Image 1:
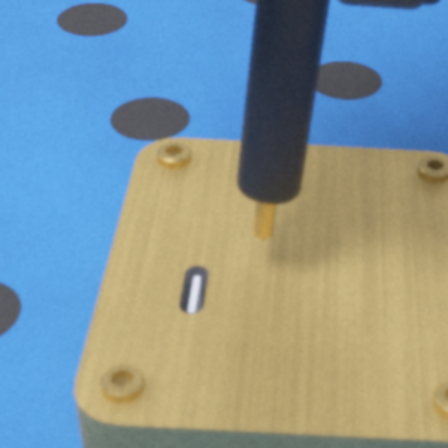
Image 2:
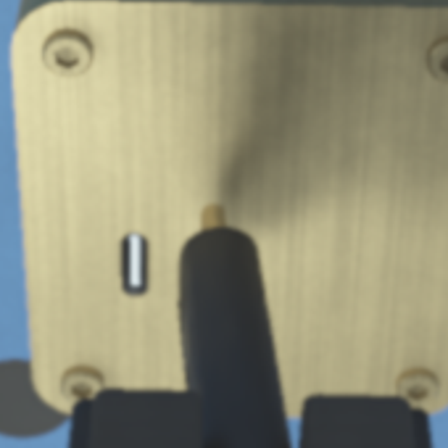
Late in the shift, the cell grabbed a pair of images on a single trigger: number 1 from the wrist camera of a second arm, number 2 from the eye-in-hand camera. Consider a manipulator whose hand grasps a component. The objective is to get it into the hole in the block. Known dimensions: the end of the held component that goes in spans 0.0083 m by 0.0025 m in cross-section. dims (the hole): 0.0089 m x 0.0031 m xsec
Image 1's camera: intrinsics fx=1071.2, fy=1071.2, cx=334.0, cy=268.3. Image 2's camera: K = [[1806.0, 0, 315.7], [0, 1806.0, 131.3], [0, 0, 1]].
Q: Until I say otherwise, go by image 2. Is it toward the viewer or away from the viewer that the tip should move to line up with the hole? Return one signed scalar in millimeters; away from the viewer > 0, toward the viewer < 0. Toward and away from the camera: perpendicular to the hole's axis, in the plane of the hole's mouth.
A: 8.5
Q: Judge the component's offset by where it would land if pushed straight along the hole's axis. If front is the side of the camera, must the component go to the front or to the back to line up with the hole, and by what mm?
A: To the back, 8.5 mm.
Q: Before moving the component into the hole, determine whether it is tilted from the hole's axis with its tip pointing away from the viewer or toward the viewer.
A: away
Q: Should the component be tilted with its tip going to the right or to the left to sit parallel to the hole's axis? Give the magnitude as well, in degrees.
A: 5° right
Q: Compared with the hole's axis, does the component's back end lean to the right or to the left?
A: right
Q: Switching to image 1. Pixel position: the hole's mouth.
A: [194, 289]
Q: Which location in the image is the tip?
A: [264, 221]
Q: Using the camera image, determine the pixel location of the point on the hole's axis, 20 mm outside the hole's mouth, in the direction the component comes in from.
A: [188, 157]
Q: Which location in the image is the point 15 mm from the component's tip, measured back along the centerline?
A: [277, 119]
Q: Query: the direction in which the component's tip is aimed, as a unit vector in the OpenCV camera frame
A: [-0.15, 0.78, 0.61]
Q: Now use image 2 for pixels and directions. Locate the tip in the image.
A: [211, 235]
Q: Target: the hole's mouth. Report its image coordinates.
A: [134, 265]
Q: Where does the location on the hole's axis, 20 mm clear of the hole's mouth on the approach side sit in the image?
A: [125, 398]
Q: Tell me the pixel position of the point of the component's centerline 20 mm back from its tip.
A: [229, 363]
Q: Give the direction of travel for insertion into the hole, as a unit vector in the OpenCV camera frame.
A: [-0.04, -0.59, 0.81]
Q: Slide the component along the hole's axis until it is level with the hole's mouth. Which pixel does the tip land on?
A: [212, 205]
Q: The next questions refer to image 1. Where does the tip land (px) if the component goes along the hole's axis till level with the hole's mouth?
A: [263, 250]
